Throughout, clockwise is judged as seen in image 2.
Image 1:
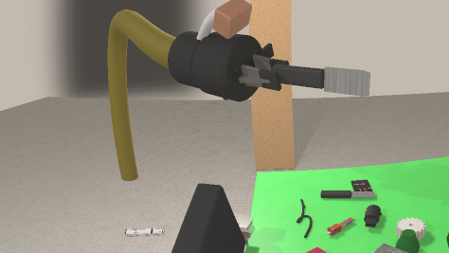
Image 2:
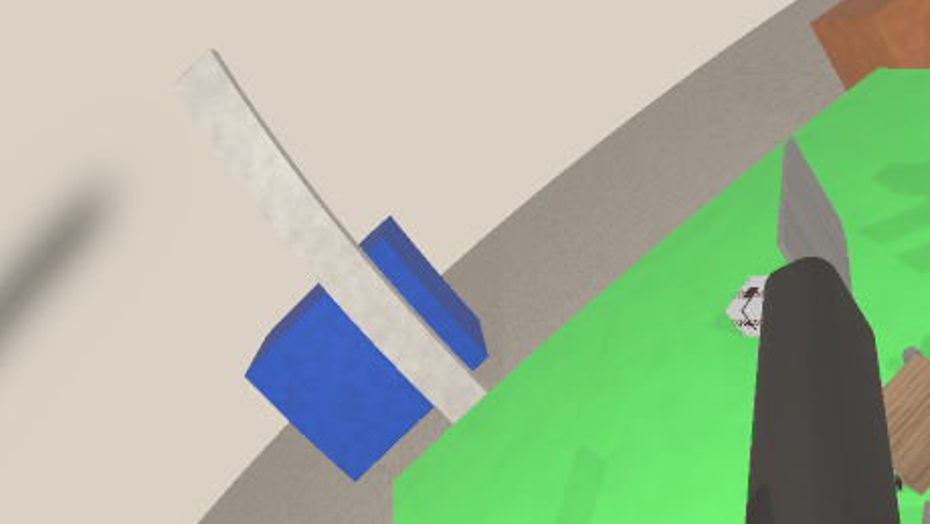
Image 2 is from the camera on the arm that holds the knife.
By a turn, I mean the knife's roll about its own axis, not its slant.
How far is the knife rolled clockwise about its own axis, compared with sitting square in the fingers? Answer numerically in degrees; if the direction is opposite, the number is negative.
-27
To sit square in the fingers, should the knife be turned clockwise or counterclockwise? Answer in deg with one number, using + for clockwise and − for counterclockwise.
27
